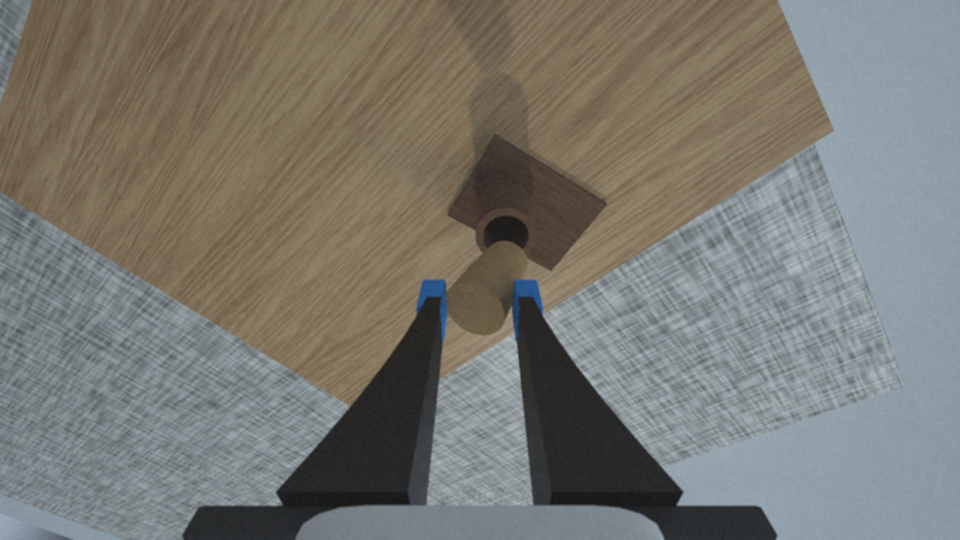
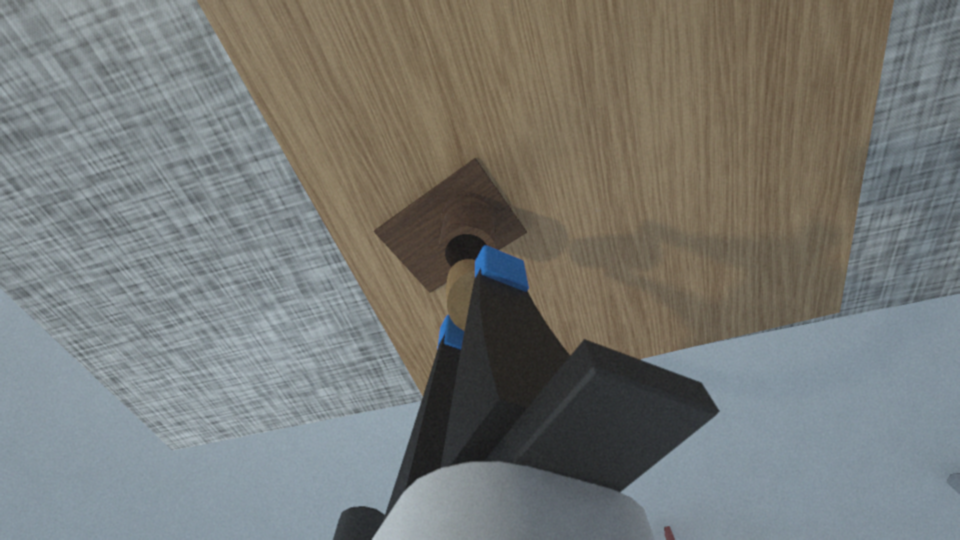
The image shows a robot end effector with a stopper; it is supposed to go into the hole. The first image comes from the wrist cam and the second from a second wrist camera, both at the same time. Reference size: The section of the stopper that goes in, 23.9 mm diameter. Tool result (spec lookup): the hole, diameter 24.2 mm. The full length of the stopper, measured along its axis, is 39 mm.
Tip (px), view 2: (468, 279)
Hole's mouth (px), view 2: (467, 254)
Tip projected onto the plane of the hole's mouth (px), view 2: (469, 255)
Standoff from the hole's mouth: 25.8 mm
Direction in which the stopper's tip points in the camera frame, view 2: [-0.14, -0.19, 0.97]
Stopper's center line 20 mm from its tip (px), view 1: (491, 282)
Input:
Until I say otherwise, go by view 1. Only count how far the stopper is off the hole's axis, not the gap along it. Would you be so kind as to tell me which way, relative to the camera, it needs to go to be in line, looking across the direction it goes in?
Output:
Away from the camera
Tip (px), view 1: (506, 260)
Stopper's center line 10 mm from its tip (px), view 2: (470, 284)
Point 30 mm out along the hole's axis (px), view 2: (465, 282)
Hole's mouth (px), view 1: (505, 236)
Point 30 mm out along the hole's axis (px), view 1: (506, 267)
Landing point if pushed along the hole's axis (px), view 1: (506, 234)
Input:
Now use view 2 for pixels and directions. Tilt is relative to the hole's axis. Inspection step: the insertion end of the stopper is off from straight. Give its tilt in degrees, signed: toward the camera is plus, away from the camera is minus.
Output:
-18.5°
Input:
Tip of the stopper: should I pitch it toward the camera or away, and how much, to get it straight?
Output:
Toward, 18.5°
